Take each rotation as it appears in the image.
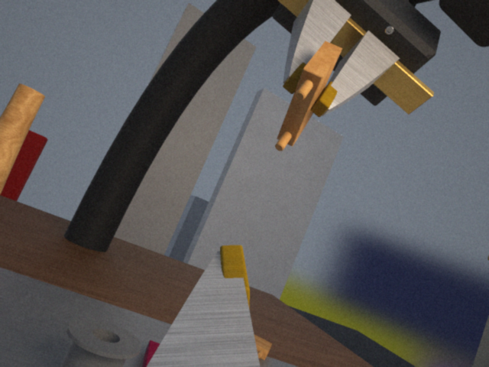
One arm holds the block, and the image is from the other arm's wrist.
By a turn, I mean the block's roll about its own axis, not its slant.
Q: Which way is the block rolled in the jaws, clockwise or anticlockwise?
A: anticlockwise
